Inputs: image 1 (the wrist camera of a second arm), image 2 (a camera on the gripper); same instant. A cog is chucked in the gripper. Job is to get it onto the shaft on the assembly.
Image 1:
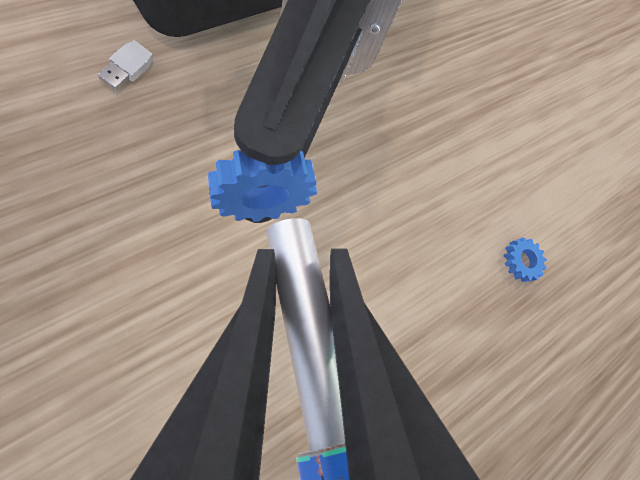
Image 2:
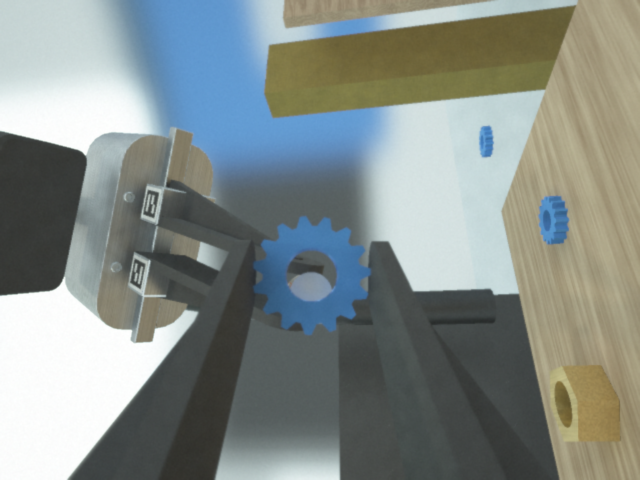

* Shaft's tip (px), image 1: (288, 229)
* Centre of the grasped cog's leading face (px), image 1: (265, 197)
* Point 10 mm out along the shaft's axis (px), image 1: (281, 199)
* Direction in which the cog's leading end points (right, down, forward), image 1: [0.19, 0.91, -0.37]
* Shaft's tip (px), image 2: (311, 293)
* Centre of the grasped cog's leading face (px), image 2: (311, 275)
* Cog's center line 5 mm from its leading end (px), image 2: (311, 274)
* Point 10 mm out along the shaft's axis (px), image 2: (312, 292)
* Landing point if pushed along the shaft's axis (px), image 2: (310, 277)
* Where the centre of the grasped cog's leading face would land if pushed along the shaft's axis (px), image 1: (271, 230)
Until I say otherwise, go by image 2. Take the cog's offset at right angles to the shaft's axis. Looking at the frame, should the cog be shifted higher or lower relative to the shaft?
Lower
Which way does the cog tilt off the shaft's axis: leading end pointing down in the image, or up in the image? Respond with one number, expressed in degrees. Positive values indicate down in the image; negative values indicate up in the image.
-1
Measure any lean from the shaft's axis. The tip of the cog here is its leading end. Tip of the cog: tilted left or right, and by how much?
Right by 2°
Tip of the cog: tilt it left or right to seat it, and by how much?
Left by 2°
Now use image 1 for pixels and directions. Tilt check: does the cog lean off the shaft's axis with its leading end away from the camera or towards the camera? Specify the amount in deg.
Away, 1°
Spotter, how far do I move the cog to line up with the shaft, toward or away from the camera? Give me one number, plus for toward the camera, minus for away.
-1 mm
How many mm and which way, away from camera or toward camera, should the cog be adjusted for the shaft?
1 mm away from the camera.
